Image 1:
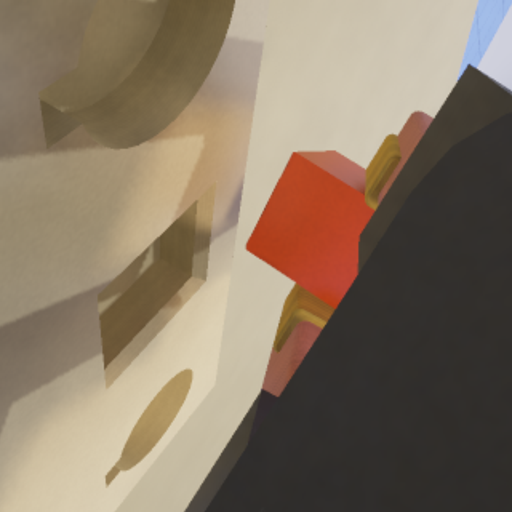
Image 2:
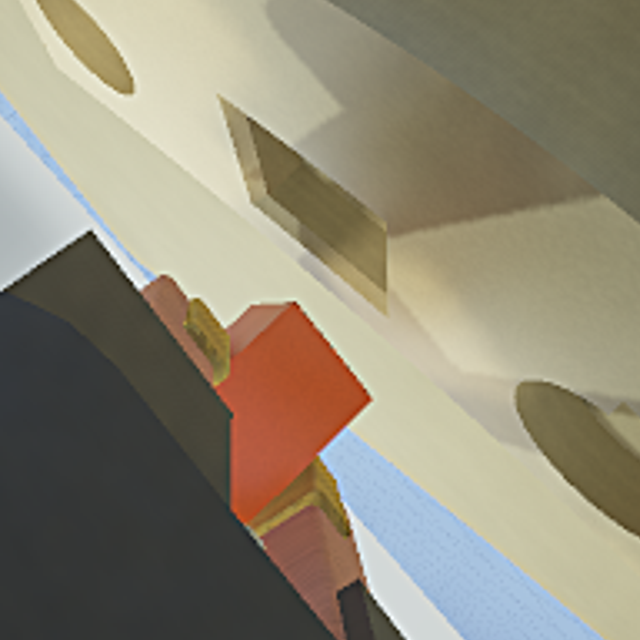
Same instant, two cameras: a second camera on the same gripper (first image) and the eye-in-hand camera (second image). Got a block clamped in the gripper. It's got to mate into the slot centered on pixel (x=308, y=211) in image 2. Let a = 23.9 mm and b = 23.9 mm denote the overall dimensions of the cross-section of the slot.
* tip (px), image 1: [290, 196]
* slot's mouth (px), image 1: [160, 287]
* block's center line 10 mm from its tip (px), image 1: [335, 225]
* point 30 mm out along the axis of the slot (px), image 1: [316, 380]
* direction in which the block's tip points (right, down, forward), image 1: [-0.83, -0.52, 0.20]
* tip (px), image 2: [311, 348]
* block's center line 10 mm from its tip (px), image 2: [266, 391]
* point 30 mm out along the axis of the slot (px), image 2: [141, 370]
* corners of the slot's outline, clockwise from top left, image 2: [230, 110], [374, 221], [377, 304], [258, 204]
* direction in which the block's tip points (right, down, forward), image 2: [0.72, -0.68, 0.15]
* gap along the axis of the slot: 8.0 mm
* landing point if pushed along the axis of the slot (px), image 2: [346, 313]
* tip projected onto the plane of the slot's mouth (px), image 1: [253, 175]
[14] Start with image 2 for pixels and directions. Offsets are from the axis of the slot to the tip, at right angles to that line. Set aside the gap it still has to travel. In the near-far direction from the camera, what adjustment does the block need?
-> Move it nearer the camera.
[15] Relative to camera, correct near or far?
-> Near
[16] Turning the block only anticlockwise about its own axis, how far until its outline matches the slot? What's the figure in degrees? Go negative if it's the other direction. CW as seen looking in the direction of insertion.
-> 34.1
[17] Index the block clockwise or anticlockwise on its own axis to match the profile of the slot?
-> anticlockwise
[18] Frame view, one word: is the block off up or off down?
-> down
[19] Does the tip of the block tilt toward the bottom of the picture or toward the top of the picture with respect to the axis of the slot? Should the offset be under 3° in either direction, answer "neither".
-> neither
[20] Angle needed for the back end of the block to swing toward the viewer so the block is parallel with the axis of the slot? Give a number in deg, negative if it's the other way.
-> -4.3
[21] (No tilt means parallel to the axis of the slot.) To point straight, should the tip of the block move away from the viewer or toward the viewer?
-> toward
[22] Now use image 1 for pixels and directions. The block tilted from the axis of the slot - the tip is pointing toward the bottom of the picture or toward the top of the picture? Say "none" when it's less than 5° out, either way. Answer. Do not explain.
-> none
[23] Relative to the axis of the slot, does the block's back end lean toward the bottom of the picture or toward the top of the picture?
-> down
